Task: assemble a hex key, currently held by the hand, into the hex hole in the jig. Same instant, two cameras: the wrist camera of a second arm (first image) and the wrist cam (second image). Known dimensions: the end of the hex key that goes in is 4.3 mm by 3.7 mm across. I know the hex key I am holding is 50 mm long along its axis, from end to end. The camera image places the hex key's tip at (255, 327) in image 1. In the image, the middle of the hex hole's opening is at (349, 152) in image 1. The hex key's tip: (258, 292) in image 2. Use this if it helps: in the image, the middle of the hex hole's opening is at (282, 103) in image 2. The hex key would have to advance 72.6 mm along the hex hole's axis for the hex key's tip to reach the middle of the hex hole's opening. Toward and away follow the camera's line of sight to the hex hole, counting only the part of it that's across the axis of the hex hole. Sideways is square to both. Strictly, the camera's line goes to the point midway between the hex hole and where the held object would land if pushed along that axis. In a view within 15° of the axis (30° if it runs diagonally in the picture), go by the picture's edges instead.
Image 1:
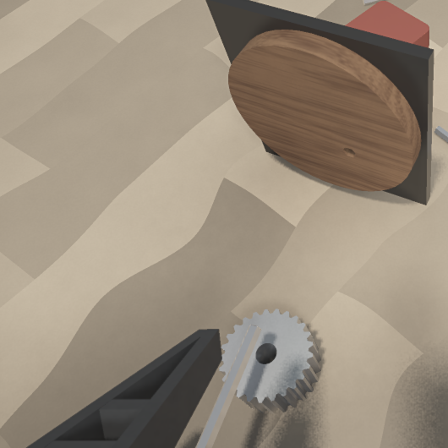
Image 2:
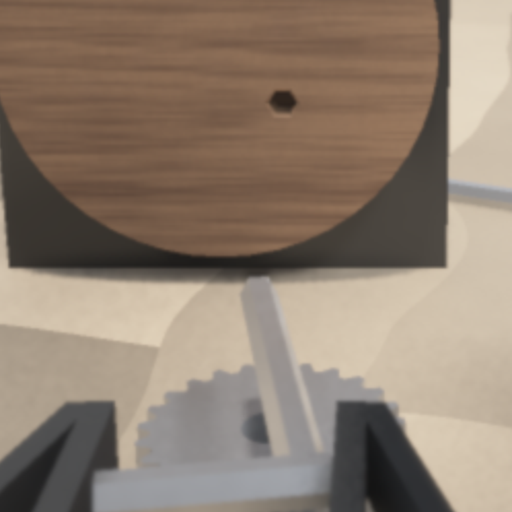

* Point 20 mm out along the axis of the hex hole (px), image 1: (325, 193)
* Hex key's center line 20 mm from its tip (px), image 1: (228, 390)
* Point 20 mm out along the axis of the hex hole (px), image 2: (273, 142)
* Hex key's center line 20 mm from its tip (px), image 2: (274, 356)
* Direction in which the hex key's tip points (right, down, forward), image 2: [-0.17, -0.16, 0.97]
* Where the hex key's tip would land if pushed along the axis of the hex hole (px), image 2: (296, 103)
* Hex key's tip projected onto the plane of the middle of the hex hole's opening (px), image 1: (355, 154)
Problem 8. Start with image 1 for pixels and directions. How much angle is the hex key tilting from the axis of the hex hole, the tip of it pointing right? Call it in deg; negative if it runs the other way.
-6
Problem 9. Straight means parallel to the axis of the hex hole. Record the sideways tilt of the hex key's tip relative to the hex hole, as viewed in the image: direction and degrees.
Left, 6°
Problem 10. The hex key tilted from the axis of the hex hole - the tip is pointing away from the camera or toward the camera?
Away
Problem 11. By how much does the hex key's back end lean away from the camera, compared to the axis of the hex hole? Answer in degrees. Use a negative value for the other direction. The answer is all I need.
-10
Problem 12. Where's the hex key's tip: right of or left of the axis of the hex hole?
Right
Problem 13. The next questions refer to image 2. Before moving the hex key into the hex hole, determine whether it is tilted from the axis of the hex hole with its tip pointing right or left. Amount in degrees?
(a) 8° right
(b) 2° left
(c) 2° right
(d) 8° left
d
